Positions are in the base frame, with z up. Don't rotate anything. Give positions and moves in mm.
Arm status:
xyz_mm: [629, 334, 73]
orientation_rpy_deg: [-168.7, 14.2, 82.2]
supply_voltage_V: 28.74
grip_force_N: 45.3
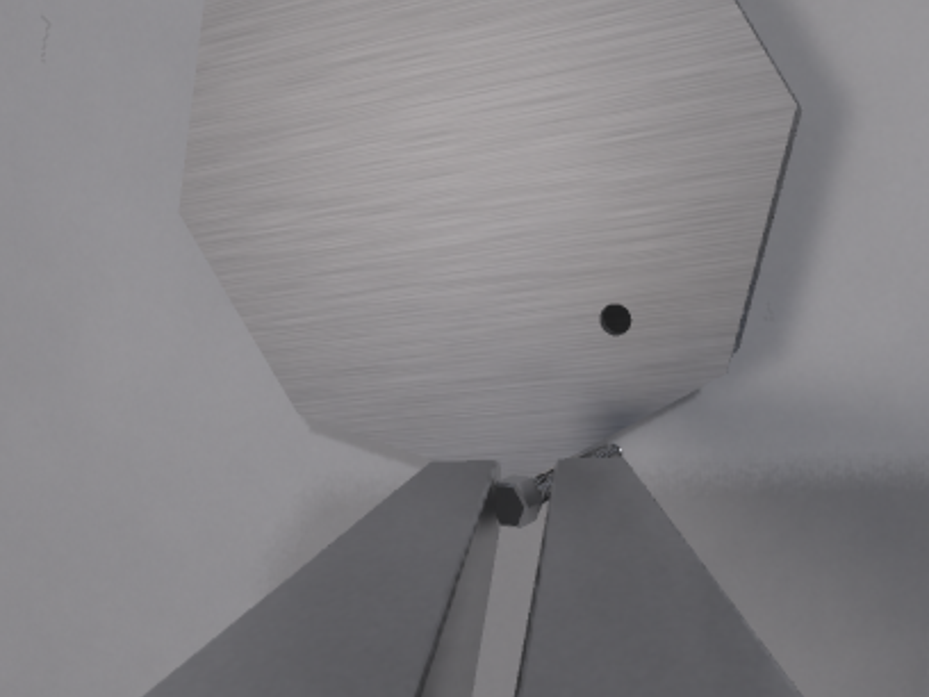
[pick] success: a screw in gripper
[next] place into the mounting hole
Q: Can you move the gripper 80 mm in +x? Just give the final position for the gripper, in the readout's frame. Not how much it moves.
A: [709, 334, 73]
